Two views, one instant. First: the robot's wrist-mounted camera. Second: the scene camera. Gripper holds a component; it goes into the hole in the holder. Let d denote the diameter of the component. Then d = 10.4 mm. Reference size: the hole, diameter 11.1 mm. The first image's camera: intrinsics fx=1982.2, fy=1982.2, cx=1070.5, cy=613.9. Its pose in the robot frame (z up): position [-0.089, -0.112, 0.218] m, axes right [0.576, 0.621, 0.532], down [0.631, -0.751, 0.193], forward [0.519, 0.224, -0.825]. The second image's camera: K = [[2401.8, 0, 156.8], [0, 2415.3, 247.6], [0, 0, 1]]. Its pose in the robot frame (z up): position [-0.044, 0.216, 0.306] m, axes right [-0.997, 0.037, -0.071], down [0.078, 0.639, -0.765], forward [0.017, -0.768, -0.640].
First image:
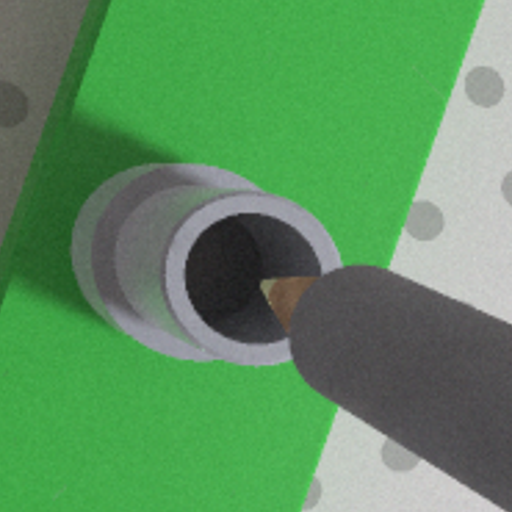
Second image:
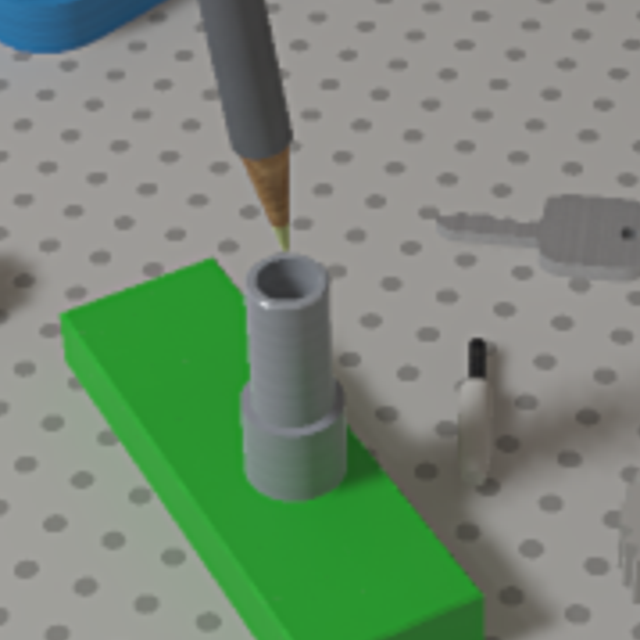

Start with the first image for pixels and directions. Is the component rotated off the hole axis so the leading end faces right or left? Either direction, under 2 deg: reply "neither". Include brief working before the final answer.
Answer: Leading end at [267, 285]
50 mm back along its center line: [497, 408]
If it were straight, that would be at [427, 331]
The difference has a component of 65.9 px right
At about 16.18 px/mm, that's 65.9 / 16.18 = 4.1 mm
Its rear end leans asin(4.1 / 50) = 5° that way, so its leading end points left
Final answer: Left
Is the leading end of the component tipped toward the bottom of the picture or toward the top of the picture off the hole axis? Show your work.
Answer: Leading end at [267, 285]
50 mm back along its center line: [497, 408]
If it were straight, that would be at [427, 331]
The difference has a component of 81.0 px toward the bottom of the picture
At about 16.13 px/mm, that's 81.0 / 16.13 = 5.0 mm
Its rear end leans asin(5.0 / 50) = 6° that way, so its leading end points toward the top of the picture
Final answer: Up
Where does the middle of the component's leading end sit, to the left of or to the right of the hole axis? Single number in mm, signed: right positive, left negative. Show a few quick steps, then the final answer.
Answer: Leading end at [267, 285], hole at [254, 279]
Gap along the axis ≈ 6.4 mm
Pushed straight in, it lands at [252, 281]
Its miss has a component of 2.9 px left
Scale that way ≈ 12.51 px/mm
Offset = 2.9 / 12.51 = 0.2 mm
Final answer: -0.2
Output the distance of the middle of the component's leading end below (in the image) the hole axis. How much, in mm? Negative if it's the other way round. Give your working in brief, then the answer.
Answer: Leading end at [267, 285], hole at [254, 279]
Gap along the axis ≈ 6.4 mm
Pushed straight in, it lands at [252, 281]
Its miss has a component of 2.0 px toward the bottom of the picture
Scale that way ≈ 11.98 px/mm
Offset = 2.0 / 11.98 = 0.2 mm
Final answer: 0.2
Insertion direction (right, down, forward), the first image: [-0.53, -0.19, 0.82]
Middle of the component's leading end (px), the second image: [285, 249]
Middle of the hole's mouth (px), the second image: [287, 279]
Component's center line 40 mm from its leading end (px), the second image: [244, 59]
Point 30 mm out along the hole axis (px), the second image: [280, 140]
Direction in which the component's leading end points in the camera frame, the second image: [0.20, 0.75, 0.63]
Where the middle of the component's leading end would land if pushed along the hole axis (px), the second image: [287, 278]
